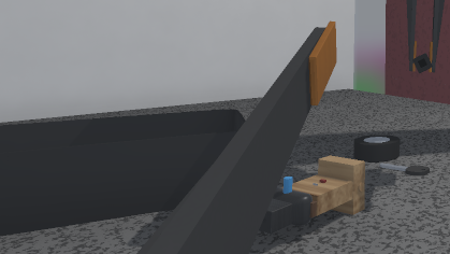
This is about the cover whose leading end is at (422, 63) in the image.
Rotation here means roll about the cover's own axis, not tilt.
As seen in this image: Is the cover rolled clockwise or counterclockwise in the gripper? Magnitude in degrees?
Counterclockwise, 30 degrees

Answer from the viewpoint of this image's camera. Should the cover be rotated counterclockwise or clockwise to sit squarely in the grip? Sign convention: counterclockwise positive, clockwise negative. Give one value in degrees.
-30

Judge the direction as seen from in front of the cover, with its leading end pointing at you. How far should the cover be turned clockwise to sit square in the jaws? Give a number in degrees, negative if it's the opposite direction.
+30
